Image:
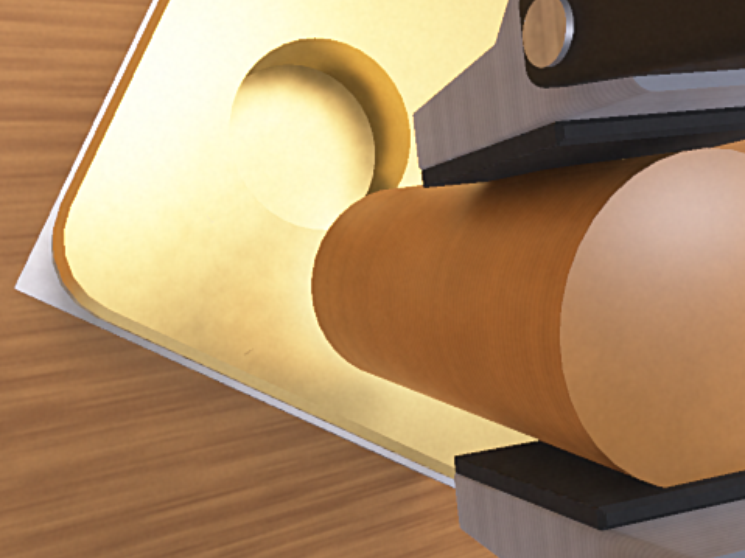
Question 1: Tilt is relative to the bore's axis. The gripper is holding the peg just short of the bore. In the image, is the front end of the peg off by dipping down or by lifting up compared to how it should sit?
up
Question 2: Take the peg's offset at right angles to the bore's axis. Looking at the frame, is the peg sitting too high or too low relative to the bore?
Too low
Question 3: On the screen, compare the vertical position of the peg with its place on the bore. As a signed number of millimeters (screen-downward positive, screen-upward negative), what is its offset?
+23 mm
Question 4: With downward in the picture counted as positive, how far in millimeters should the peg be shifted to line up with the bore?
-23 mm
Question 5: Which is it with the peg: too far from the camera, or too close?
Too far from the camera, 3 mm.
